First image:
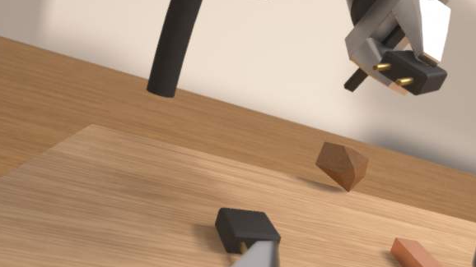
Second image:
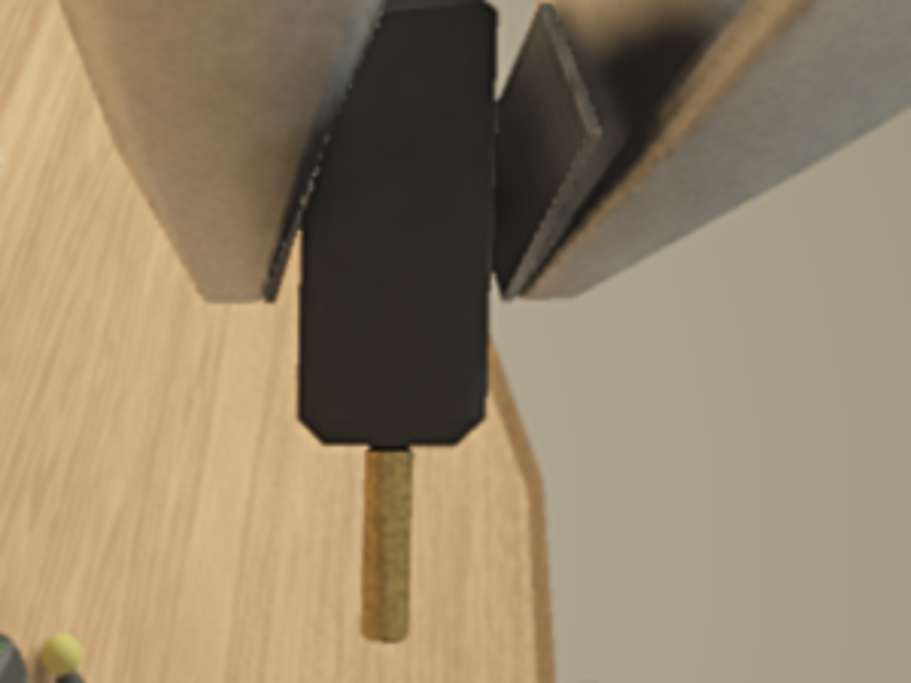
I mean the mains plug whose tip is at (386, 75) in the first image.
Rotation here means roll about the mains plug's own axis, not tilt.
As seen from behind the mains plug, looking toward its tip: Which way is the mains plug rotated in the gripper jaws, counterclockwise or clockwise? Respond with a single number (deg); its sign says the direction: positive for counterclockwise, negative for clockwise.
-19

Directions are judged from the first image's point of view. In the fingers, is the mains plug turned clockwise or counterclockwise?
counterclockwise
